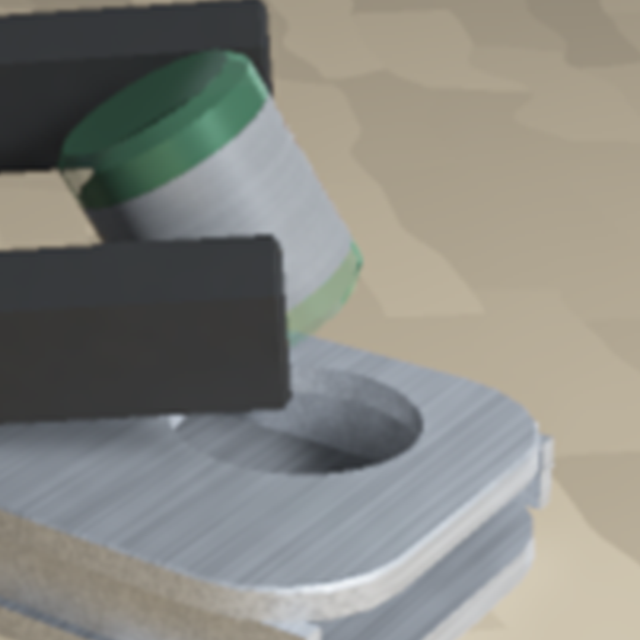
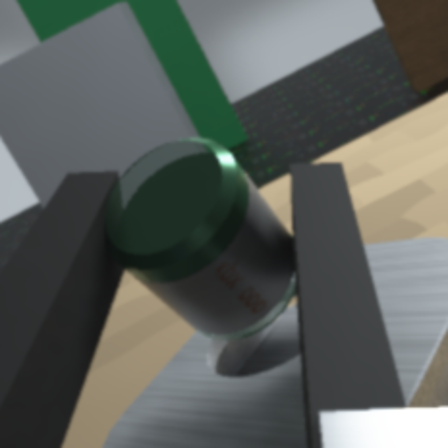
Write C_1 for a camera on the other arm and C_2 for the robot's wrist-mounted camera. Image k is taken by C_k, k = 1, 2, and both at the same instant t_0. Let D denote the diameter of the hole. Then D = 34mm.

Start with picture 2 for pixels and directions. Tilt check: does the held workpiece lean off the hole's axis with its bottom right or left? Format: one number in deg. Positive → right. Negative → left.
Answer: 9
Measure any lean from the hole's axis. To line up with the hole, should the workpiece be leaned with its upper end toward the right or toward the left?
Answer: Its upper end should be leaned toward the right.
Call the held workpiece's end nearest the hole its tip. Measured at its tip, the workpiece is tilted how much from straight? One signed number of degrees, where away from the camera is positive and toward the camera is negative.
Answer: +29°
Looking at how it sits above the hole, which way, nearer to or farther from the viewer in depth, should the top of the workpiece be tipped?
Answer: Away from the viewer
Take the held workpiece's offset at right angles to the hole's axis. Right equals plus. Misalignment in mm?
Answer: -1.2 mm
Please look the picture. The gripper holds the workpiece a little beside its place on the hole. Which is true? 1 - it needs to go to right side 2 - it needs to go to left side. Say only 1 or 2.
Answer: 1
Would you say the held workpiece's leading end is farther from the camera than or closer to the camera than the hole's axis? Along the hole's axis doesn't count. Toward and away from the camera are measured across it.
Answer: closer
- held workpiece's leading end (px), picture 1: (274, 319)
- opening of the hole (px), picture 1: (295, 417)
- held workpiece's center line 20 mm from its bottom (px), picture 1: (200, 194)
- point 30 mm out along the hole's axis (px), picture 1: (301, 206)
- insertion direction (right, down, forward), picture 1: [0.00, 0.96, 0.28]
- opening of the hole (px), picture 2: (273, 324)
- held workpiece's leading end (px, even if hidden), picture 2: (243, 281)
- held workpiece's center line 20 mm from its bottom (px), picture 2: (199, 234)
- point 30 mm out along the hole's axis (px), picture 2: (212, 212)
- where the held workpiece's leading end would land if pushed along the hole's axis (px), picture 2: (271, 332)
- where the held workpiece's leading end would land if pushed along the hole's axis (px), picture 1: (272, 415)
